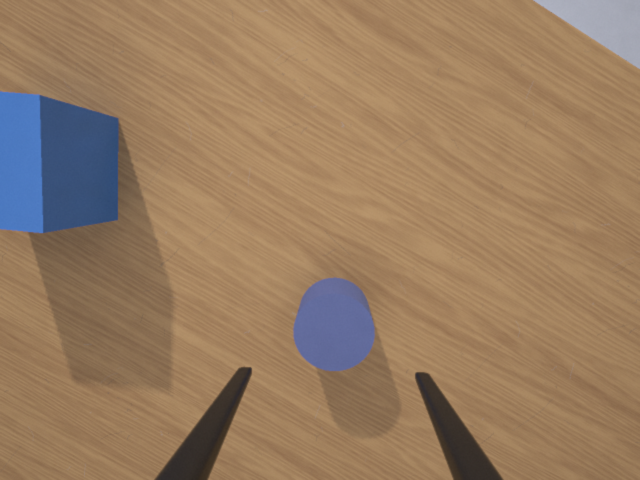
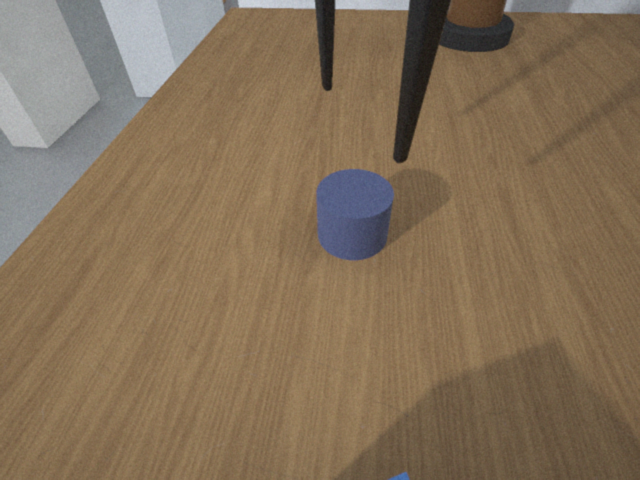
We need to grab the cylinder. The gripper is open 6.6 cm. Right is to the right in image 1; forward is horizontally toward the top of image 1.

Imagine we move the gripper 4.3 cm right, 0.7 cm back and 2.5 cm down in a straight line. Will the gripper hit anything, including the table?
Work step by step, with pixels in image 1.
Path of the gripper's tip: (332, 373) to (426, 361)
Height above the table: 7.6 cm to 5.0 cm
Nothing is in the way.
Answer: No.
